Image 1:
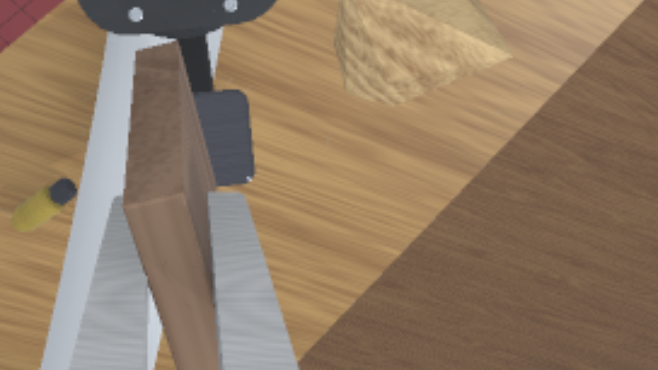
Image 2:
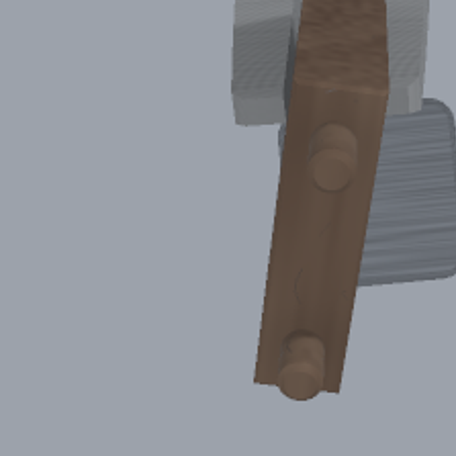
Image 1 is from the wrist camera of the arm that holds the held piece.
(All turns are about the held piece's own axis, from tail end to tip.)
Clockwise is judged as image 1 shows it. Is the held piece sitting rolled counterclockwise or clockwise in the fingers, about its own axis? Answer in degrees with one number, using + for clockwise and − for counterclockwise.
-13
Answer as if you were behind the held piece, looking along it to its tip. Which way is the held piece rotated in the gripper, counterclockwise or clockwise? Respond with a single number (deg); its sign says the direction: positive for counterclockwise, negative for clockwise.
13
